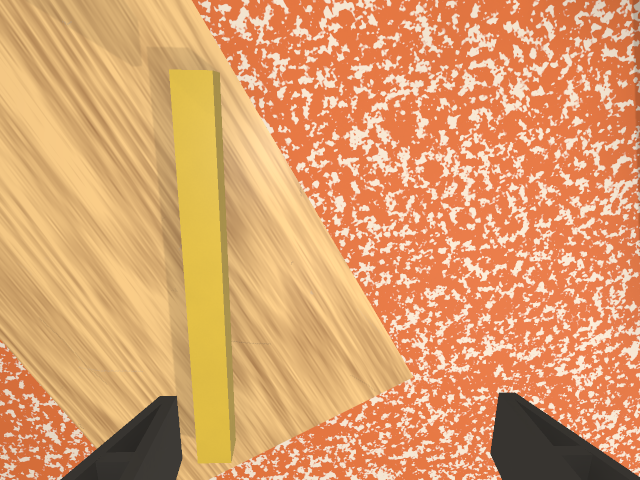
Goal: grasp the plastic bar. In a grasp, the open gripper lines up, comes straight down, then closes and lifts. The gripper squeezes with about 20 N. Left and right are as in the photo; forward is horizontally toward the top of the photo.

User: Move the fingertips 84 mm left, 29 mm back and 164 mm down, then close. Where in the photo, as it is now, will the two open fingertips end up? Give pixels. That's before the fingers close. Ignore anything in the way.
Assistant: (112, 285) and (242, 284)

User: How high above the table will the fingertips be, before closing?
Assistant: 8 mm

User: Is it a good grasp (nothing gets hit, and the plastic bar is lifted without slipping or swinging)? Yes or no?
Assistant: Yes

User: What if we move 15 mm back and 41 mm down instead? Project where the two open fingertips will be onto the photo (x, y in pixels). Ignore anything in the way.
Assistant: (215, 382) and (442, 380)

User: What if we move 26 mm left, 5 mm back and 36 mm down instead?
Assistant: (128, 366) and (370, 364)

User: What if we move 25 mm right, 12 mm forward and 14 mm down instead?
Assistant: (285, 353) and (571, 350)
